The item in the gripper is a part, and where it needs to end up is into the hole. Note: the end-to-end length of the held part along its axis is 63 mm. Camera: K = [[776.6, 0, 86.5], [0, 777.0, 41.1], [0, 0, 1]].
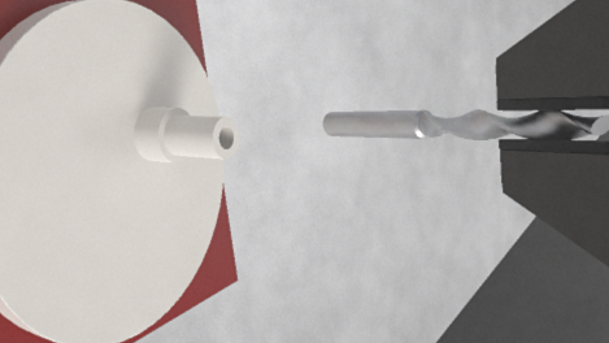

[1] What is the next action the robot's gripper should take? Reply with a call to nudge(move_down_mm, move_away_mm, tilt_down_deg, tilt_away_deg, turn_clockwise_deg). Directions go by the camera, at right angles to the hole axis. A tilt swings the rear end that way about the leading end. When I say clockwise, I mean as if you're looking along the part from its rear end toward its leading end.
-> nudge(4.3, 0.0, 1, 20, 0)
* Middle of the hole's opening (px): (226, 137)
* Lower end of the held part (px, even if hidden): (331, 124)
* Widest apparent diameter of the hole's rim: 23 px
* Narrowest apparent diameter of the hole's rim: 15 px
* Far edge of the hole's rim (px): (233, 138)
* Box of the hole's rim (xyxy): [219, 126, 233, 149]
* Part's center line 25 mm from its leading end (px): (414, 124)
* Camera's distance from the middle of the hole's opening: 20.1 cm
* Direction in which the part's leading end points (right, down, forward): [-0.35, 0.10, 0.93]
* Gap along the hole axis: 29.7 mm
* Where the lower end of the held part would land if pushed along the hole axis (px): (226, 120)
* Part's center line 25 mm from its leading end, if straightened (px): (442, 127)
